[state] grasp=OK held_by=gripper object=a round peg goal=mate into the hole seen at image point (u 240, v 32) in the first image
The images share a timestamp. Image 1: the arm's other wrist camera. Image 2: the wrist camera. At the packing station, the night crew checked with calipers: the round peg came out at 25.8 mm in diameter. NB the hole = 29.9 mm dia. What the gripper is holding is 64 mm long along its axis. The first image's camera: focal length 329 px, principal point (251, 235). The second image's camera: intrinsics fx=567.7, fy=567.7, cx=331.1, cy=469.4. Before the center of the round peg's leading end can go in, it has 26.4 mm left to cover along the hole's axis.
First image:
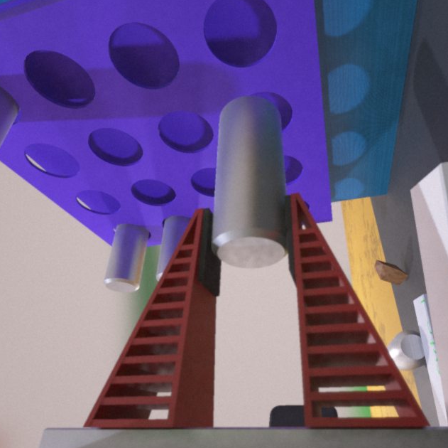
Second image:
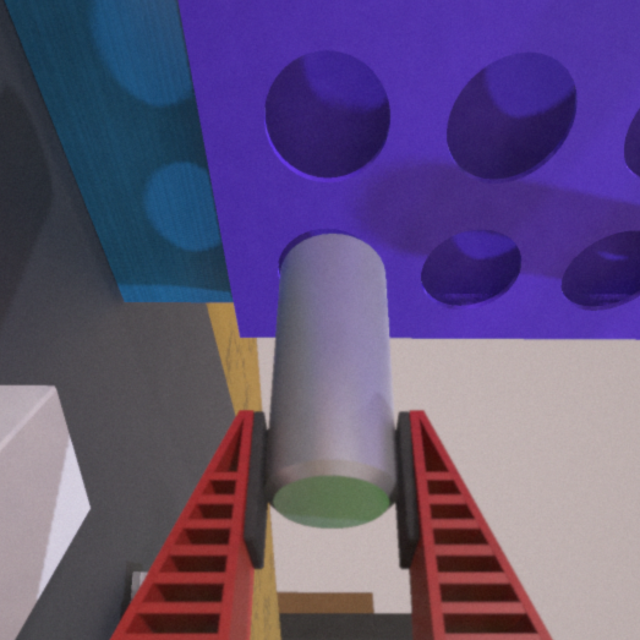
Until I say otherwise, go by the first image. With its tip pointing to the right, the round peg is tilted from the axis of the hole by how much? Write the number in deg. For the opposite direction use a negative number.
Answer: 0
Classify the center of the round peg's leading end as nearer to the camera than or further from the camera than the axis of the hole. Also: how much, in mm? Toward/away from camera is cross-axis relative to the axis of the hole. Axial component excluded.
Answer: Further, 20.9 mm
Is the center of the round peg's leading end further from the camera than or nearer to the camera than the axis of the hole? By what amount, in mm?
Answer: Further, 20.9 mm
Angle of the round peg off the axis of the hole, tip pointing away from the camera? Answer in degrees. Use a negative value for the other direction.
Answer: 0
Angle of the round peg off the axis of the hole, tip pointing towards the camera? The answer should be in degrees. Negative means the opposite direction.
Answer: 0
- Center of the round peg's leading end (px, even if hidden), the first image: (250, 119)
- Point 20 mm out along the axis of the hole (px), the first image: (239, 62)
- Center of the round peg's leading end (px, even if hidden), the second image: (332, 273)
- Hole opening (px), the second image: (327, 271)
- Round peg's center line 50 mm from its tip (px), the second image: (331, 442)
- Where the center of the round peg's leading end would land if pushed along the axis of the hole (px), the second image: (332, 207)
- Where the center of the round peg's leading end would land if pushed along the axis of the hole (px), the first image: (250, 80)
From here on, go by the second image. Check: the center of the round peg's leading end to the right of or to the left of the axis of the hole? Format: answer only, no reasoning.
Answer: Right
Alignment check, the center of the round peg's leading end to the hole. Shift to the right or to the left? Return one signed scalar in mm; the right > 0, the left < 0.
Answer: -1.5
